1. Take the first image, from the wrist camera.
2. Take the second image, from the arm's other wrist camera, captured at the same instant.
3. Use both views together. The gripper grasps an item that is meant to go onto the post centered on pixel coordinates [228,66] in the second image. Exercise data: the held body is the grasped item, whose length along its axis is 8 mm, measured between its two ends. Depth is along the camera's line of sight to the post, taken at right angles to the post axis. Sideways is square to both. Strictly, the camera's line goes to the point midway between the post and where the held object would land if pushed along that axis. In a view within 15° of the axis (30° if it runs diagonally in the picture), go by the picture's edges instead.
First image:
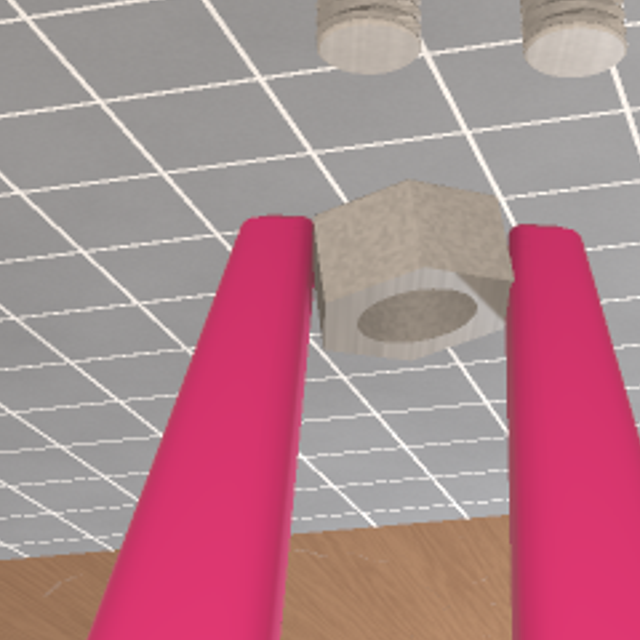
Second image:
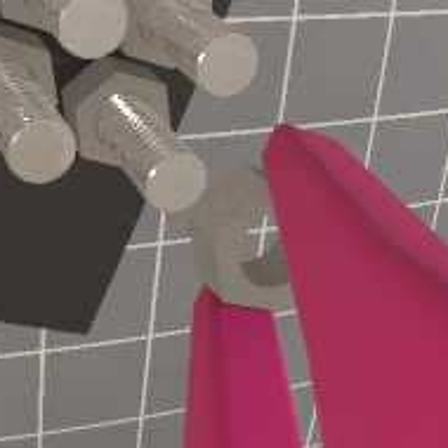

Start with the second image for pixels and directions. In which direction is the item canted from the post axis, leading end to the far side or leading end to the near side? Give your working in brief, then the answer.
If it were straight, the item would be seen about 41° from end-on
It's seen about 34° from end-on
Its rear end leans 41 - 34 = 7° to the near side, so its leading end points to the far side
So: far side

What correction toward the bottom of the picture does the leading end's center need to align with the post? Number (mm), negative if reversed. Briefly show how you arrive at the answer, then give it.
Leading end at [247, 226], post at [228, 66]
Gap along the axis ≈ 17.2 mm
Pushed straight on, it lands at [195, 169]
Its miss has a component of 97.6 px toward the bottom of the picture
Scale that way ≈ 6.97 px/mm
Offset = 97.6 / 6.97 = 14.0 mm
So: -14.0

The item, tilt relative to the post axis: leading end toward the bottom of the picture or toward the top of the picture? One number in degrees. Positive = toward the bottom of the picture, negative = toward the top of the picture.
5

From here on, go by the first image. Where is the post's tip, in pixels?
[575, 53]

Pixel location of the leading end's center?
[402, 229]

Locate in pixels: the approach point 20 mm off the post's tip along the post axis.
[589, 252]

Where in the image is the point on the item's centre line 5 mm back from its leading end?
[411, 280]

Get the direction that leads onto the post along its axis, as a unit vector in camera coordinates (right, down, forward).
[-0.02, -0.88, 0.47]

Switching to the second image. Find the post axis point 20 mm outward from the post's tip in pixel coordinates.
[297, 122]

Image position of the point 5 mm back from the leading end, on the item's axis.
[264, 239]

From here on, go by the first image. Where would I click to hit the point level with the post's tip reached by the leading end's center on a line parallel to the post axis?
[400, 60]
